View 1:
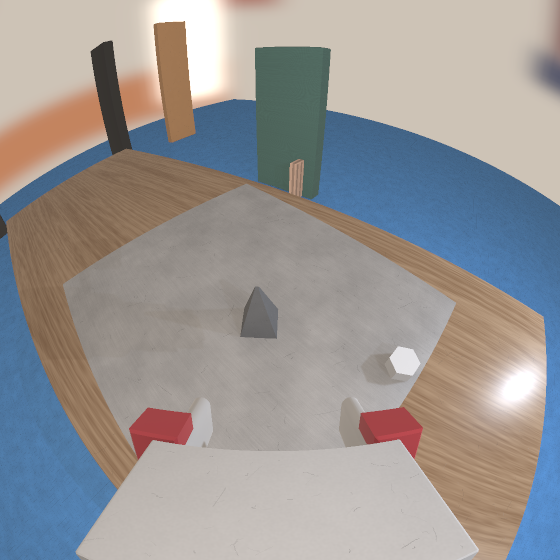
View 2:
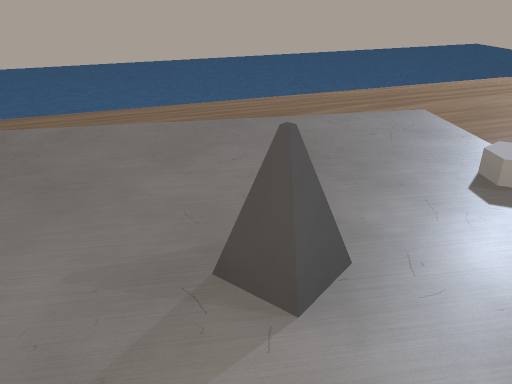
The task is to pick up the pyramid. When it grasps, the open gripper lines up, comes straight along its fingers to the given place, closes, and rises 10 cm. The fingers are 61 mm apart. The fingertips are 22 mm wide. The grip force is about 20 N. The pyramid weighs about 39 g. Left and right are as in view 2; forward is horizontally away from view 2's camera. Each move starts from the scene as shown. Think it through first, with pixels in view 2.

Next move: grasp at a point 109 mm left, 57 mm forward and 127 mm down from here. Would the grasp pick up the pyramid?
Open fingertips: [306, 302] and [374, 225]
Their height above the table: 14 mm
Way in: clear.
Between the pads: nothing. They close 3 mm short of it.
Answer: No

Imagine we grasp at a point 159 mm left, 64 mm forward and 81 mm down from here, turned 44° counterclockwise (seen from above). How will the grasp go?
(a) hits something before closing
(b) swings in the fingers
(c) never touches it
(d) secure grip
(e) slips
Open fingertips: [206, 115] and [218, 174]
Their height above the table: 60 mm
Way in: clear.
Between the pads: nothing. They close 4 mm to the side of it.
Answer: c

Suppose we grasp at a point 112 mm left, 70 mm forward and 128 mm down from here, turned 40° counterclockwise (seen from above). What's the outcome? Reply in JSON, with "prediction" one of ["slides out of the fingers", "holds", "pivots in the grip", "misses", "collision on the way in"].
Open fingertips: [316, 208] and [352, 290]
Their height above the table: 13 mm
Way in: clear.
The fingers overlap it by 9 mm from their tips.
They meet a corner or a slope.
That's too steep for friction to hold.
Answer: {"prediction": "slides out of the fingers"}

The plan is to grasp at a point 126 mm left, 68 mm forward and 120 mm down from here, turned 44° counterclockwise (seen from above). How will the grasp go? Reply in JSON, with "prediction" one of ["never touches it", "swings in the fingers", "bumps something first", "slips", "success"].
Open fingertips: [284, 195] and [323, 275]
Their height above the table: 20 mm
Way in: clear.
The fingers overlap it by 19 mm from their tips.
They meet a corner or a slope.
That's too steep for friction to hold.
Answer: {"prediction": "slips"}

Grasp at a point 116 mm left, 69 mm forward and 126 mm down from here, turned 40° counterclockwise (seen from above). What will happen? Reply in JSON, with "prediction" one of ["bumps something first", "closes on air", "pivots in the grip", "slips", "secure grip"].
Open fingertips: [308, 204] and [342, 286]
Their height above the table: 15 mm
Way in: clear.
The fingers overlap it by 12 mm from their tips.
They meet a corner or a slope.
That's too steep for friction to hold.
Answer: {"prediction": "slips"}

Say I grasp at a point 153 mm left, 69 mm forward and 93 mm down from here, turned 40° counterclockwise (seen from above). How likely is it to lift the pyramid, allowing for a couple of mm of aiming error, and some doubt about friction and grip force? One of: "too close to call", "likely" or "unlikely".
Open fingertips: [229, 139] and [234, 203]
Their height above the table: 47 mm
Way in: clear.
The fingers overlap it by 28 mm from their tips.
Width at the pads: 13 mm
Once gripped, the pads press on it about 25° from head-on.
Weight: about 39 g
Center of mass: [284, 232]
The pads can hold that.
Answer: likely

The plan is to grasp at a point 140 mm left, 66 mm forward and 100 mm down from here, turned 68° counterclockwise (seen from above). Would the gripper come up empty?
Open fingertips: [225, 159] and [317, 219]
Their height above the table: 41 mm
Way in: clear.
The fingers overlap it by 24 mm from their tips.
Width at the pads: 21 mm
Once gripped, the pads press on it about 25° from head-on.
Weight: about 39 g
Center of mass: [284, 232]
The pads can hold that.
Answer: No.
